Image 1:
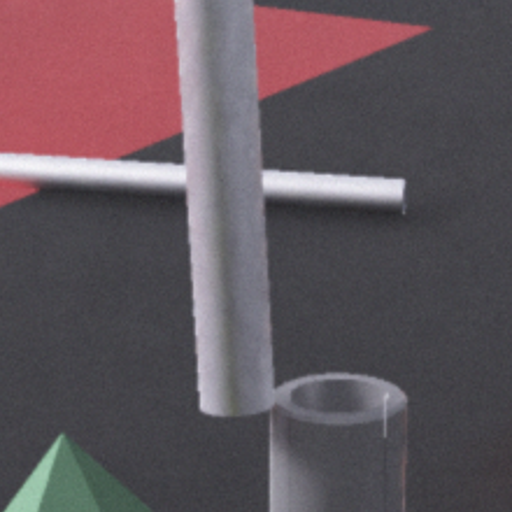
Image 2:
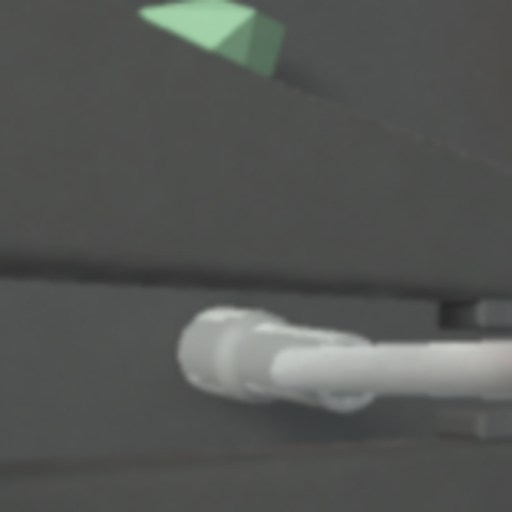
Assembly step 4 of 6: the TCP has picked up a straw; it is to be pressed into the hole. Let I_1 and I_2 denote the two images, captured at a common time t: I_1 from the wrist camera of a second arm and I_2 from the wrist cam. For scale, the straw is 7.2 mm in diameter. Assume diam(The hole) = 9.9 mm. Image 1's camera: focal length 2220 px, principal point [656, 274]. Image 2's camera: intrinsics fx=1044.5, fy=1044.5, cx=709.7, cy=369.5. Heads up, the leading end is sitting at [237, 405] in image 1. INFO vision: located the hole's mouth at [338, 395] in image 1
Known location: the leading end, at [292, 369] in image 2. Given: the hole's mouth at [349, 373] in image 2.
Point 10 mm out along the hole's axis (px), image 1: [339, 302]
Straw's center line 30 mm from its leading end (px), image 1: [220, 105]
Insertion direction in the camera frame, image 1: [-0.05, 0.95, 0.30]
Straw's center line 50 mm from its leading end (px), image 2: [456, 369]
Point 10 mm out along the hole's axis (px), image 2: [378, 378]
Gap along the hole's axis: 0.5 mm
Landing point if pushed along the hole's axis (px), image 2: [291, 369]
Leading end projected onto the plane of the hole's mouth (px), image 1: [237, 409]
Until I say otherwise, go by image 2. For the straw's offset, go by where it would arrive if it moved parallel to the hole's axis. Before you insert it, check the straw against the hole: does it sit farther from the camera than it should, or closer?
Closer
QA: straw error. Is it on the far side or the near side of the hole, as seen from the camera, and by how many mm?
Near side, 10.6 mm
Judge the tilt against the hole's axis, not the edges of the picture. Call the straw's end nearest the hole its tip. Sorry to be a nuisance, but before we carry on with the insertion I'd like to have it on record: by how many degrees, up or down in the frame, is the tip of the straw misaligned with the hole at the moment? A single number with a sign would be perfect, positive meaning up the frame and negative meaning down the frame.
-5°
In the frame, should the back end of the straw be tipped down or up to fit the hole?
down
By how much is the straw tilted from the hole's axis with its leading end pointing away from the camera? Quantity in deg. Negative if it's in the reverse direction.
2
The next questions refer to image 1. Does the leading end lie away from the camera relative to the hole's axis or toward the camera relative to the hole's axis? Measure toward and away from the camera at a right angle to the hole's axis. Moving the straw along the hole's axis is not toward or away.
Toward
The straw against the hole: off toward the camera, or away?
toward the camera
